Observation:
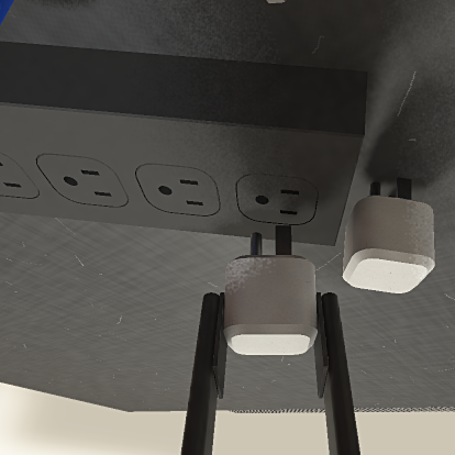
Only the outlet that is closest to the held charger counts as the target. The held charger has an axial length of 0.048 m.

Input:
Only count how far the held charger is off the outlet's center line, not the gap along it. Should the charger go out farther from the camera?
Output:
No

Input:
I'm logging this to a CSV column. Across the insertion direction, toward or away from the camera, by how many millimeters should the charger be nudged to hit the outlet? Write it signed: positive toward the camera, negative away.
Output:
9.4

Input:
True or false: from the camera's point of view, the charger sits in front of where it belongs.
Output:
False

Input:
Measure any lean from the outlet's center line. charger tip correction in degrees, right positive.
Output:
7
